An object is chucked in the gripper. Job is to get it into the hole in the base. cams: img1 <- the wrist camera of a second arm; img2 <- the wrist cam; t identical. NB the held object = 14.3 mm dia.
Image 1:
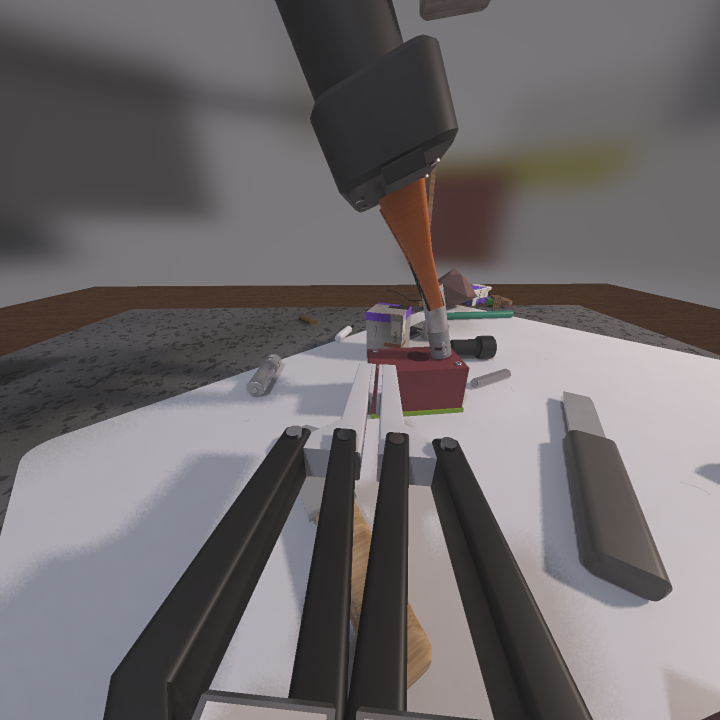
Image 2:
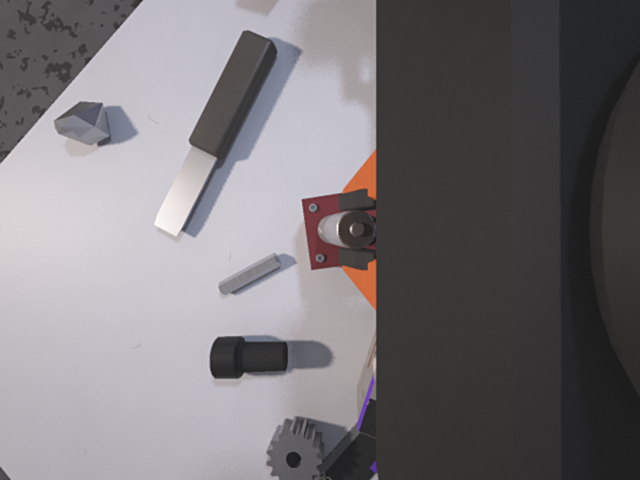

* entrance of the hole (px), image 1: x=418, y=356
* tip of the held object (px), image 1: x=441, y=354
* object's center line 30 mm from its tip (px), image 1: x=435, y=315
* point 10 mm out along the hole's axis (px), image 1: x=419, y=343
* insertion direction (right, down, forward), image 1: [0.00, 0.89, 0.45]
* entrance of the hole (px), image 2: x=364, y=229
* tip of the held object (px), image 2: x=331, y=229
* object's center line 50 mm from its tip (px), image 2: x=356, y=229
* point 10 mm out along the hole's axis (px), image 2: x=365, y=229
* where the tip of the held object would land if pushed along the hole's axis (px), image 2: x=332, y=229
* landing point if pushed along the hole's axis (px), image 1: x=440, y=356
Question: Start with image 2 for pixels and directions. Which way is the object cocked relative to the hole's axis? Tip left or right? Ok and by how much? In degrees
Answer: left, 14 degrees
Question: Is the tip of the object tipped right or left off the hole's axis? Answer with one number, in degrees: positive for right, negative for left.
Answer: -14
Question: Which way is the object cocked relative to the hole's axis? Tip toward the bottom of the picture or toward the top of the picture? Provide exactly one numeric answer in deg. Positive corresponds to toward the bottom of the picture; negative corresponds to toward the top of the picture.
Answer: -2
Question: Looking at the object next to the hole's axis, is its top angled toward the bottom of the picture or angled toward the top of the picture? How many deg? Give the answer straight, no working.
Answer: down, 2 degrees
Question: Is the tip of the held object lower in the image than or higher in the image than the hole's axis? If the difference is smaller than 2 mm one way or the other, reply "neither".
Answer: neither
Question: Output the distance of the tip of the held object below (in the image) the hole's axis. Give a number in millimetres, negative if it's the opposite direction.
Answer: -0.3
